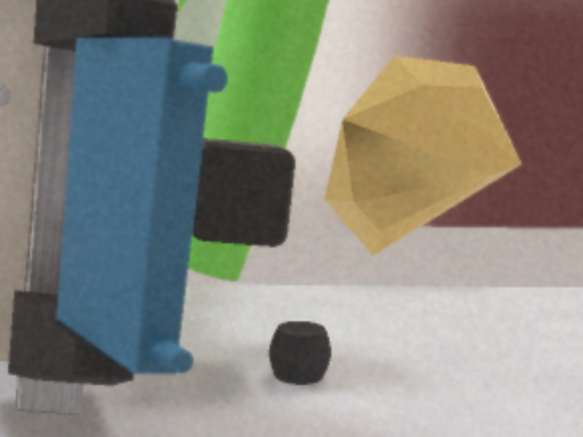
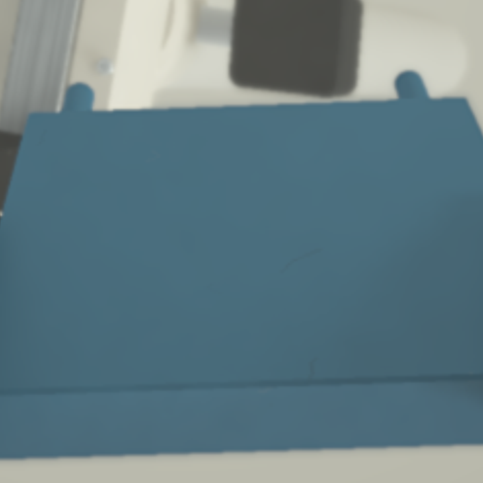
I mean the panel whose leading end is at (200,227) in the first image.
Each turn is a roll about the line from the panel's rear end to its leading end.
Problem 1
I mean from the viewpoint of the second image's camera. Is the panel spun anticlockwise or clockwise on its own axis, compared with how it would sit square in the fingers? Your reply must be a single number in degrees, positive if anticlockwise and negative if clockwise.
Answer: -2

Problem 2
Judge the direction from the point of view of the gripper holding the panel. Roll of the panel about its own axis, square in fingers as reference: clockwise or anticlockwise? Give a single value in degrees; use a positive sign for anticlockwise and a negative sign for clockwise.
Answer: -2

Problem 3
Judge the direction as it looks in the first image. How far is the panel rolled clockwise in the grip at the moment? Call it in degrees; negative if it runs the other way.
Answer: -2

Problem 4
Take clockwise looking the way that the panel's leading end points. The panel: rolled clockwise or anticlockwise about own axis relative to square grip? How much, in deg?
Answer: clockwise, 2 deg

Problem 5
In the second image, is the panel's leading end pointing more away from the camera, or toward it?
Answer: away
